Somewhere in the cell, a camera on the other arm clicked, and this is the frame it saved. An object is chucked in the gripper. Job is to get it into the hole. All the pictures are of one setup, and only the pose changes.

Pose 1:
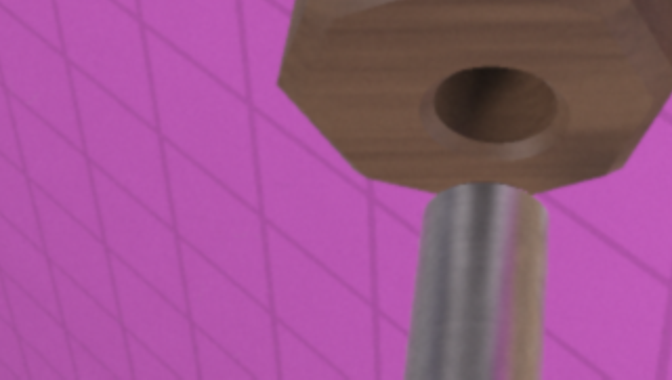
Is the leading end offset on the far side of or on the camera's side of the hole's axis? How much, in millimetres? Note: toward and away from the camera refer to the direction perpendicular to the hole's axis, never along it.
0.0 mm
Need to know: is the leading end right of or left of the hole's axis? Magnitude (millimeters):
0.0 mm
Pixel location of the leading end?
(486, 214)
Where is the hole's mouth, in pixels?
(494, 115)

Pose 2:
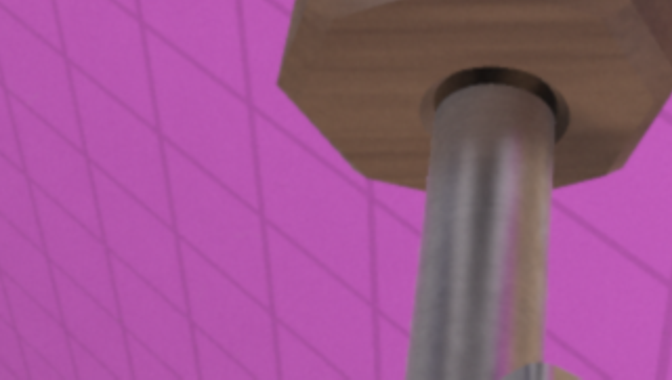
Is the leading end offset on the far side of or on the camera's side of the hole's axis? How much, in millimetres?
far side, 0.1 mm
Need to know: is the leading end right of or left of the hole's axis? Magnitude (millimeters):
0.0 mm
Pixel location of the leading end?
(495, 117)
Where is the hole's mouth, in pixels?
(494, 115)

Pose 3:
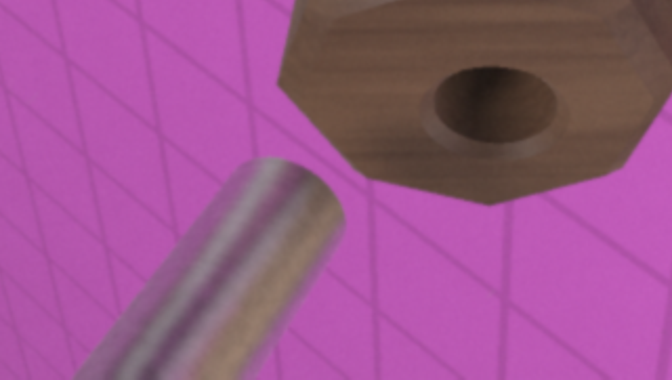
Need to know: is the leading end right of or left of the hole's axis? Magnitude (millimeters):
left, 15.5 mm
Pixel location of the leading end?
(289, 205)
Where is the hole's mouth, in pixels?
(494, 115)

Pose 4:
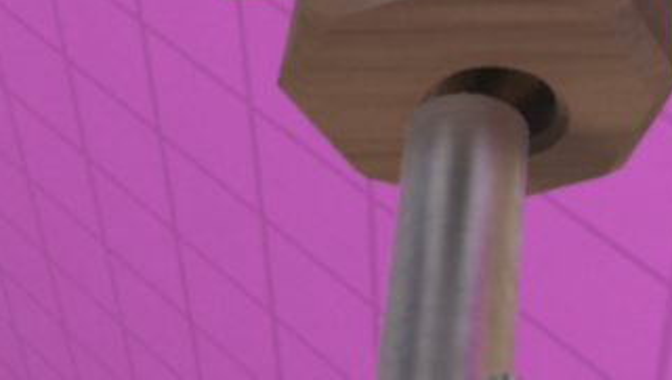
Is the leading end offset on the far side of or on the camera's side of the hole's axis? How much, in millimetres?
camera's side, 0.3 mm
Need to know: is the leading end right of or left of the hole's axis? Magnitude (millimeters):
left, 2.1 mm
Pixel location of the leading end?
(468, 126)
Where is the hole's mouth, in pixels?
(494, 115)

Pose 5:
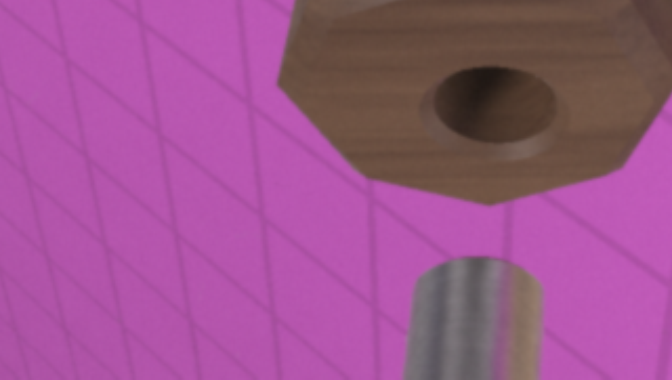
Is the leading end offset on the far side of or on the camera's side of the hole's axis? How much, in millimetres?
far side, 0.1 mm
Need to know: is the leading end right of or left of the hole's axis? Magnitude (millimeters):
left, 0.1 mm
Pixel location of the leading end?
(479, 288)
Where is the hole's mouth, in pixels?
(494, 115)

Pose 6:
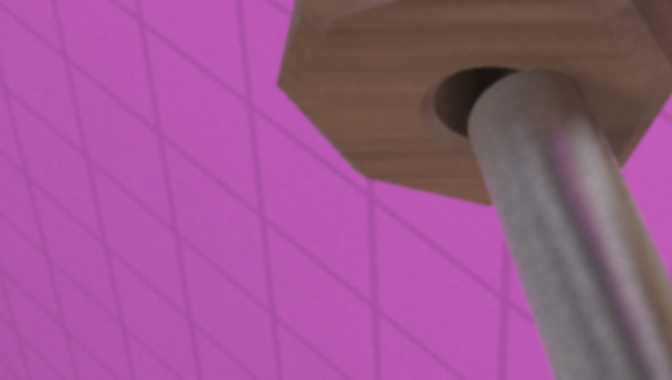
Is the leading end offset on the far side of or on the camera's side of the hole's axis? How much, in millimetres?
camera's side, 2.7 mm
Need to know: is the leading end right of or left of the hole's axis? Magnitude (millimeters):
right, 2.6 mm
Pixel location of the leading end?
(526, 113)
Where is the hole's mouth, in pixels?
(494, 115)

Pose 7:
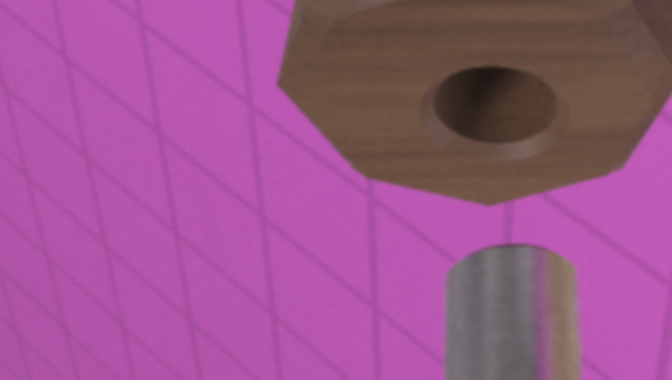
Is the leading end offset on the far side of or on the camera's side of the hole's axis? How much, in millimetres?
camera's side, 1.1 mm
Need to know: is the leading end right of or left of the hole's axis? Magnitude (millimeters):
right, 2.2 mm
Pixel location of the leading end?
(511, 273)
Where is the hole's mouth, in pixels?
(494, 115)

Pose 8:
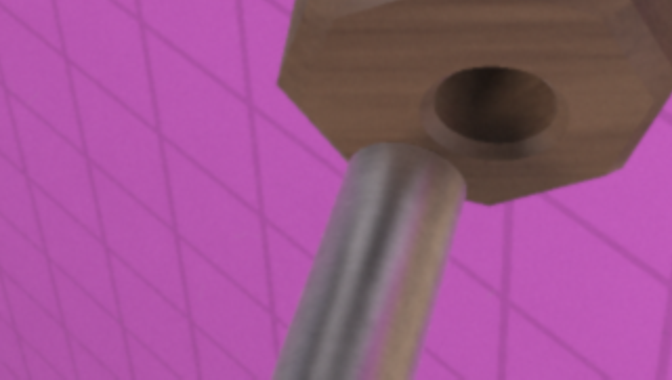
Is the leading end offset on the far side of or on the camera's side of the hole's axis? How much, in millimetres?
far side, 2.9 mm
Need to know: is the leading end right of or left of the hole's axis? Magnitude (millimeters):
left, 6.7 mm
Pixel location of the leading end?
(408, 177)
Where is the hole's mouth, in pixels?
(494, 115)
